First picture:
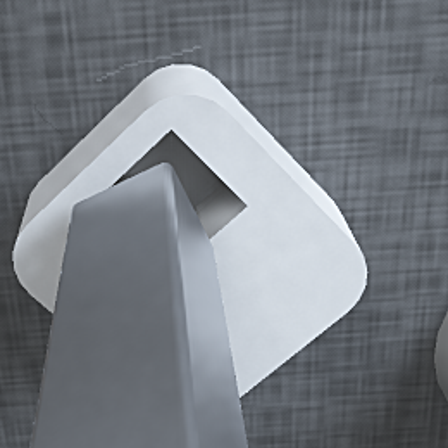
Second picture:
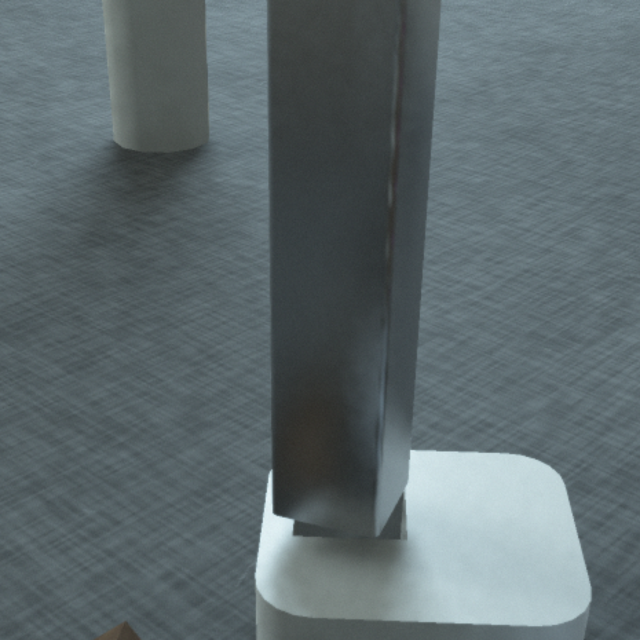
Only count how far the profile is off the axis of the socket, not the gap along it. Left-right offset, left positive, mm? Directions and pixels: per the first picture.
5.1 mm
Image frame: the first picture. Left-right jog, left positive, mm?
-5.1 mm
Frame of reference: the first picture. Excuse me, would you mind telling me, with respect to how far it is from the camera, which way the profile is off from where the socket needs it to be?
Too far from the camera
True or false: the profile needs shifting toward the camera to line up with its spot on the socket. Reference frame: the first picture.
True
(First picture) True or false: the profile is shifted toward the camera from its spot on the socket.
False
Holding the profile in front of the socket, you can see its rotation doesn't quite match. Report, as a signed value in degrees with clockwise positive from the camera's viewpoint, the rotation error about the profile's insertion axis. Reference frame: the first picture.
+18 degrees
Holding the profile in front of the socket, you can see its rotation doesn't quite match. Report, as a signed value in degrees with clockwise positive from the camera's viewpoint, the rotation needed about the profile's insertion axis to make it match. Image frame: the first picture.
-18 degrees
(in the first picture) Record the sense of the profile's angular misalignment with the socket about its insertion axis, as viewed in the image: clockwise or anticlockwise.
clockwise
